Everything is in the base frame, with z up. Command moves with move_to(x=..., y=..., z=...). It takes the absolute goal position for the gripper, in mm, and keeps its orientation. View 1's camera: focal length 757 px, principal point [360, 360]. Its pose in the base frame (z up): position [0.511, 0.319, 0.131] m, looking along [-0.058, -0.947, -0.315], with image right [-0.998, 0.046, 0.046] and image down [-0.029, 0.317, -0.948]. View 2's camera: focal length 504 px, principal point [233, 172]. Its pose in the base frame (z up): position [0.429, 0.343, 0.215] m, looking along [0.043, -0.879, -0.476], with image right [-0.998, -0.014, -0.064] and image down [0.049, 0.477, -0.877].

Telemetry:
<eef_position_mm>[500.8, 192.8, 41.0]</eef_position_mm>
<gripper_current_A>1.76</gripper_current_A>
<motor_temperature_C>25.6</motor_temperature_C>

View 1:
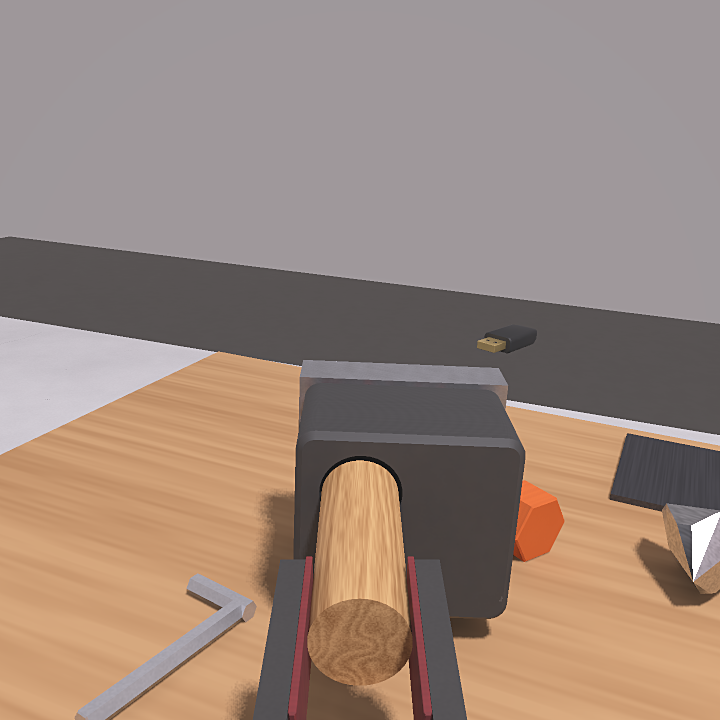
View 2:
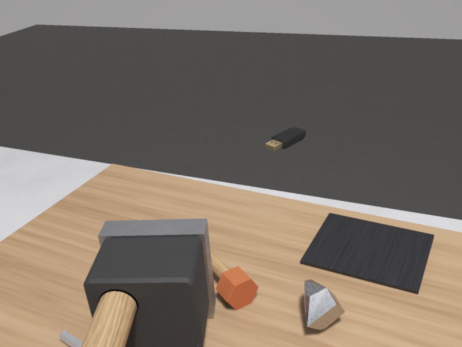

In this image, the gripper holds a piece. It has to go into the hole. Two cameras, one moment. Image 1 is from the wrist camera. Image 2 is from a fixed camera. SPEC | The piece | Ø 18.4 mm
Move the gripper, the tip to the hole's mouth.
move_to(x=500.6, y=192.5, z=41.2)
